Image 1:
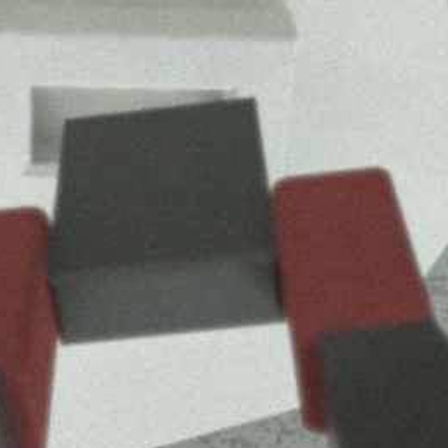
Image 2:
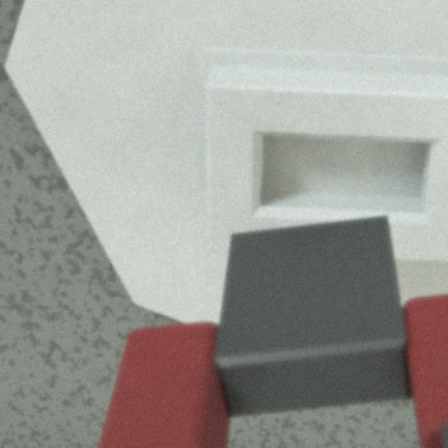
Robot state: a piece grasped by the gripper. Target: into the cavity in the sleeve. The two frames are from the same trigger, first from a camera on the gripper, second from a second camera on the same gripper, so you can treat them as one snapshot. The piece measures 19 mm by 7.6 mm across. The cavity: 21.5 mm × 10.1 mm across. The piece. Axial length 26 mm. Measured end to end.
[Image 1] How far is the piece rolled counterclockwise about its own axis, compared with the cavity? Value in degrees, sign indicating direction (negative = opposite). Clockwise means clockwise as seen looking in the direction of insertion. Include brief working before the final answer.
Across its leading end, its midline runs from (77, 147) to (252, 126)
Matched to the cavity, that would run from (76, 134) to (253, 139)
So it's rolled about 10° counterclockwise
=> 10
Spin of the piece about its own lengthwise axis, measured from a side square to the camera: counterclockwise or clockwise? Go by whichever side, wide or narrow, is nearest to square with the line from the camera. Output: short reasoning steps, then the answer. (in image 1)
Across its leading end, its midline runs from (77, 147) to (252, 126)
Square to the camera, that would run from (76, 138) to (253, 135)
So it's rolled about 7° counterclockwise
=> counterclockwise
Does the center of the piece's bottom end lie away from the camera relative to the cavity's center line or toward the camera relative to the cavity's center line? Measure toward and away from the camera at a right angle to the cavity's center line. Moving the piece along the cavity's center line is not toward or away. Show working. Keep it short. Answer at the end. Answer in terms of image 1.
Image 1: leading end at (164, 137), cavity at (127, 132)
Image 2: leading end at (313, 248), cavity at (344, 178)
Let g be the gap along the axis, d the offset away from image 1's camera, and s the offset to the right in image 1
s ≈ 3.9 mm
In image 1 it looks 0.4 mm out along the axis: 0.52 g + 0.85 d - 0.02 s = 0.4
In image 2 it looks 8.4 mm out along the axis: 0.44 g - 0.9 d - 0.02 s = 8.4
Solving: g = 9.1 mm, d = -5.0 mm
=> toward
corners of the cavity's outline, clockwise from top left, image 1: (27, 90), (228, 94), (222, 173), (29, 169)
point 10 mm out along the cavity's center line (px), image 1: (127, 183)
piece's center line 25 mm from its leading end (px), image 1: (167, 295)
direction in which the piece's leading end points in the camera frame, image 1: [0.01, -0.51, 0.86]
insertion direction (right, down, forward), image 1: [-0.01, -0.51, 0.86]
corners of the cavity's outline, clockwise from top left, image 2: (261, 138), (432, 146), (424, 217), (260, 210)
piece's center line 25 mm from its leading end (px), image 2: (314, 375)
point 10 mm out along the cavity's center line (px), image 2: (345, 216)
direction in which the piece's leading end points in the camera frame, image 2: [0.01, -0.51, 0.86]
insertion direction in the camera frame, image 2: [0.03, -0.51, 0.86]
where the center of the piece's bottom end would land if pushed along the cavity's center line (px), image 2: (314, 213)
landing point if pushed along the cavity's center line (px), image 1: (162, 92)
